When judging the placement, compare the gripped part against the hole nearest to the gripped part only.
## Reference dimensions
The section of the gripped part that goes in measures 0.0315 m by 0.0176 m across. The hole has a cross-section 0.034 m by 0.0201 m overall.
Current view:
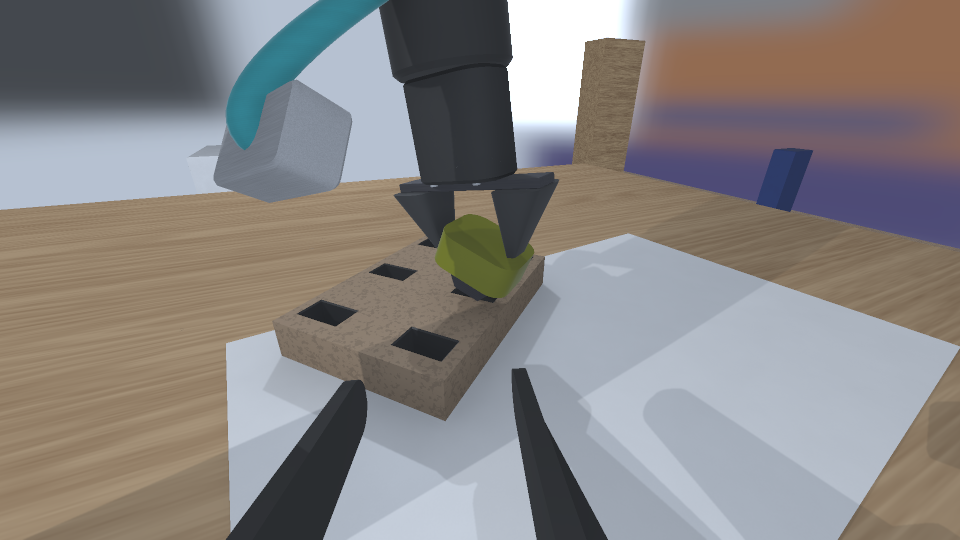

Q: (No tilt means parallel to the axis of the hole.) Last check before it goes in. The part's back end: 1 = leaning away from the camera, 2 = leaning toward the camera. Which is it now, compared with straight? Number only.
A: 2
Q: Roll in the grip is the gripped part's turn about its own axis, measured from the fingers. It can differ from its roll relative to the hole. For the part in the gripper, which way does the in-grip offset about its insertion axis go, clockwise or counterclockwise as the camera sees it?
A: counterclockwise
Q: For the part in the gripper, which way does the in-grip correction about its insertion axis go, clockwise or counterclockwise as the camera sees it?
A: clockwise
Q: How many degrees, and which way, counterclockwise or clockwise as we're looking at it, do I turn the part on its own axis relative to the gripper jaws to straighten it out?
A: 8 degrees clockwise
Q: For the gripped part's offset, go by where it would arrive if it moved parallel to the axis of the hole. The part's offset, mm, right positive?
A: -6 mm
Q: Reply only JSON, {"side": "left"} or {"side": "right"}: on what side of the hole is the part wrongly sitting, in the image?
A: {"side": "left"}
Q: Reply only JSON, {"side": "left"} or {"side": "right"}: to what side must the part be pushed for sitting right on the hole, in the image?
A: {"side": "right"}
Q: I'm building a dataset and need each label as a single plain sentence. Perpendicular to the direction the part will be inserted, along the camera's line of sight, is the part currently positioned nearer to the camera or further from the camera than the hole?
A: It is positioned nearer to the camera.
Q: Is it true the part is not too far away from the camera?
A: Yes
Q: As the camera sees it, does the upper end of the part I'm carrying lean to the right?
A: Yes
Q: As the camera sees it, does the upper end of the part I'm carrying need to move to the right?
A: No
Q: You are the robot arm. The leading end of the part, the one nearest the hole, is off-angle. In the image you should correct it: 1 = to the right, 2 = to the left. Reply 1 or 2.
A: 1
